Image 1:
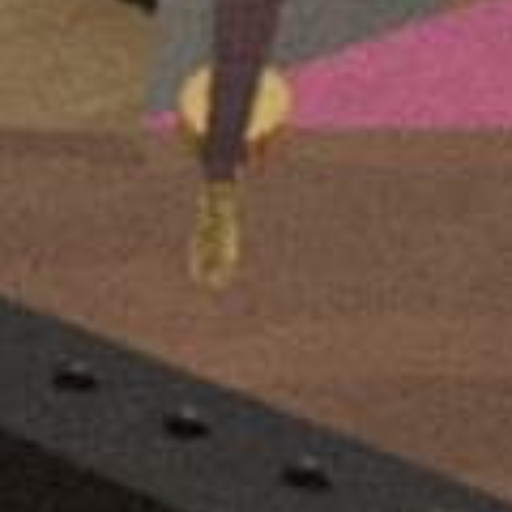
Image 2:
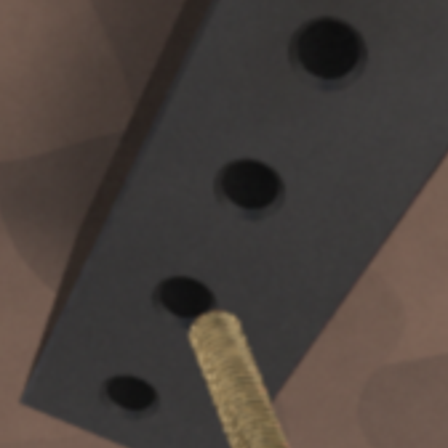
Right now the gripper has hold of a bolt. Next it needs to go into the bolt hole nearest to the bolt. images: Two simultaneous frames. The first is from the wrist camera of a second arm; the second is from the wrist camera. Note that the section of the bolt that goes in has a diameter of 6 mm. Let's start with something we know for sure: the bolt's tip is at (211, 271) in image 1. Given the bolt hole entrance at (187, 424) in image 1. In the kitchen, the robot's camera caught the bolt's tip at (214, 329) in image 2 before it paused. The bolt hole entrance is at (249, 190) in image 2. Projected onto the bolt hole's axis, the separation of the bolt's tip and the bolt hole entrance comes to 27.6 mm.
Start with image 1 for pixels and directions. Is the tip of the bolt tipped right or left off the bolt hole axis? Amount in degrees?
1.1° right

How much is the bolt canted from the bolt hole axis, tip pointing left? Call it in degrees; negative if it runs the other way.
-1.1

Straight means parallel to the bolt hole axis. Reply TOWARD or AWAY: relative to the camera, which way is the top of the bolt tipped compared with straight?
TOWARD

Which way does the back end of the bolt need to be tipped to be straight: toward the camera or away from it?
The back end needs to be tipped away from the camera.

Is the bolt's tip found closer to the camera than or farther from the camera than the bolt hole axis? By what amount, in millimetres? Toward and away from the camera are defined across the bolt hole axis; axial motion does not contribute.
0.6 mm farther

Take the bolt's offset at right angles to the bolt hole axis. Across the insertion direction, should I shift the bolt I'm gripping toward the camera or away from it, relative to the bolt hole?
I should shift it toward the camera.
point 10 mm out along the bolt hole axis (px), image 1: (196, 372)
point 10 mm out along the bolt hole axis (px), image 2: (239, 236)
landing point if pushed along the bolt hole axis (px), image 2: (244, 192)
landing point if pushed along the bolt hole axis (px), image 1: (185, 422)

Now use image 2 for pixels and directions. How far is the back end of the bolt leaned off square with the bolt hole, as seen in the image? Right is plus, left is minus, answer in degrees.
22.4°

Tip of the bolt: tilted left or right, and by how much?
Left by 22.4°
